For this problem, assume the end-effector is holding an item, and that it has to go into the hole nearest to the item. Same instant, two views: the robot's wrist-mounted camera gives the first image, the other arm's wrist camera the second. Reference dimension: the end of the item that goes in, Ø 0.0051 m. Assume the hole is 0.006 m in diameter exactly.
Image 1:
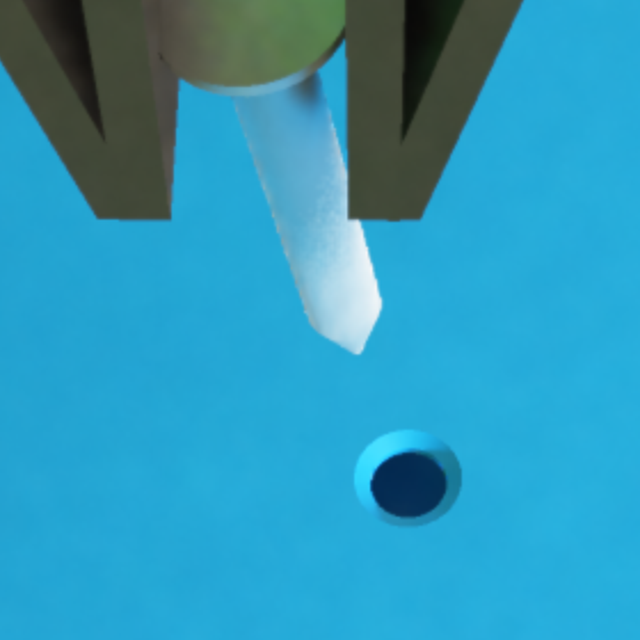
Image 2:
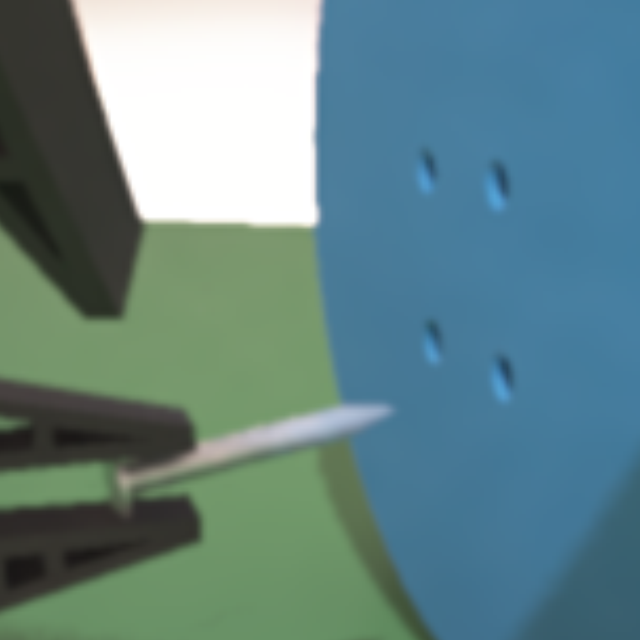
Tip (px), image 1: (356, 349)
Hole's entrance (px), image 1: (408, 478)
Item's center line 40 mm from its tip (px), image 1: (270, 67)
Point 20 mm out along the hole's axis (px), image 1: (403, 350)
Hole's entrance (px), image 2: (502, 376)
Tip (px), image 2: (392, 409)
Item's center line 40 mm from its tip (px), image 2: (160, 470)
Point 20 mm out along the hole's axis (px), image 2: (388, 391)
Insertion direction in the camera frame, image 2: [0.88, -0.10, 0.47]
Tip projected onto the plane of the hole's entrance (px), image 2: (501, 395)
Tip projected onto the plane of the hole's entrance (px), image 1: (365, 472)

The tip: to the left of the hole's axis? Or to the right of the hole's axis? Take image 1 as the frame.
Left

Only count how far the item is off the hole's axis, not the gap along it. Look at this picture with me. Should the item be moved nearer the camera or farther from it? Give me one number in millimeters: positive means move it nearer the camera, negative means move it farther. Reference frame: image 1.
+0.7 mm

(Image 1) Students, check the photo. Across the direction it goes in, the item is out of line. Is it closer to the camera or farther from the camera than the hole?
Farther

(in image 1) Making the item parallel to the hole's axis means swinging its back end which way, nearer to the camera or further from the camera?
Further

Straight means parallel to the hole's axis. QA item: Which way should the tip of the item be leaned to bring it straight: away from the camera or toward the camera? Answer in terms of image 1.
The tip should be leaned 6° toward the camera.

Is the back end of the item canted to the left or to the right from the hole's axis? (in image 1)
Left

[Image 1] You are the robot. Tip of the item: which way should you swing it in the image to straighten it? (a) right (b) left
b
